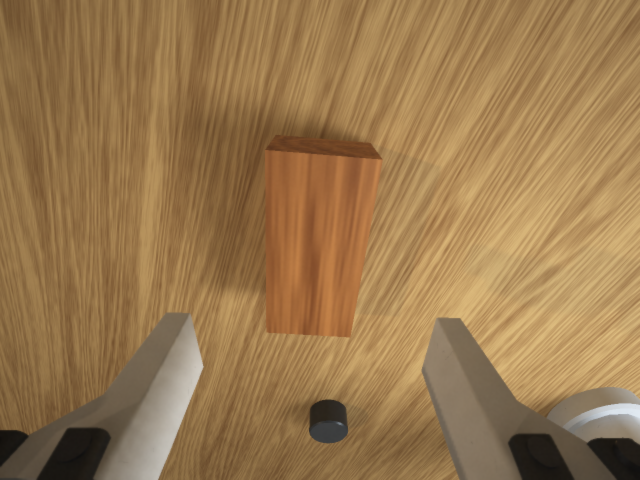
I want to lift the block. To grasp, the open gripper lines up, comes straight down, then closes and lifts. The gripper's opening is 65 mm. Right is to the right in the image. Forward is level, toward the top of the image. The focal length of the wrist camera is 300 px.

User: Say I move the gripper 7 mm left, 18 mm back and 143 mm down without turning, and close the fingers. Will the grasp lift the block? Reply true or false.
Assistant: false
